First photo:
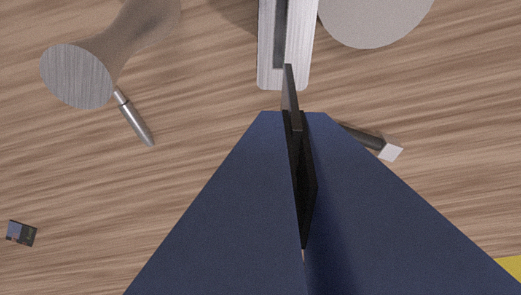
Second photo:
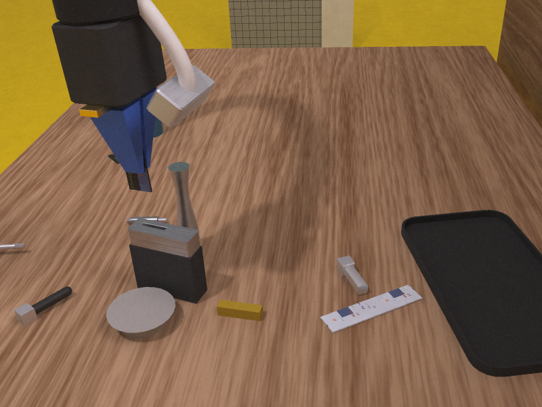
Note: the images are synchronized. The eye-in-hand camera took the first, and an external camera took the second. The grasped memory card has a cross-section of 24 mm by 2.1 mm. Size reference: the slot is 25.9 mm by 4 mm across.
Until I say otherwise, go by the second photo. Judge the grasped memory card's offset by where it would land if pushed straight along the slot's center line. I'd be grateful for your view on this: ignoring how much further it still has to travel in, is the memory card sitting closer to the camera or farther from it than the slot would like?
farther

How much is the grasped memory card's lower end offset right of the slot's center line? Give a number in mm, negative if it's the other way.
-6.1

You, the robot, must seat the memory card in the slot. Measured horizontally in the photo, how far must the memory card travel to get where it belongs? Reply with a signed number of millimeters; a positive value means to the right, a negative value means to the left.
+6.1 mm
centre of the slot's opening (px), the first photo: (280, 36)

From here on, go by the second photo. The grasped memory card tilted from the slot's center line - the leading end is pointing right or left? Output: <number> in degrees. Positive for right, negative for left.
2
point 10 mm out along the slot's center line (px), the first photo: (281, 45)
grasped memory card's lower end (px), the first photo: (284, 101)
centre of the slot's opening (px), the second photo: (153, 226)
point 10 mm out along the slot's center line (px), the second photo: (152, 217)
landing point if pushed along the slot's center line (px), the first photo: (279, 55)
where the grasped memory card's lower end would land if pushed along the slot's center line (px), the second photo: (147, 224)
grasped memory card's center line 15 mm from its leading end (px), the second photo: (137, 176)
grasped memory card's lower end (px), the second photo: (140, 190)

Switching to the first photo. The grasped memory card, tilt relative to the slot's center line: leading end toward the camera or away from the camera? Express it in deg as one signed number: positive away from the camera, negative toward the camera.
-2

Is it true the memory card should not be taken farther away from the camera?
Yes

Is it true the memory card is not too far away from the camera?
No
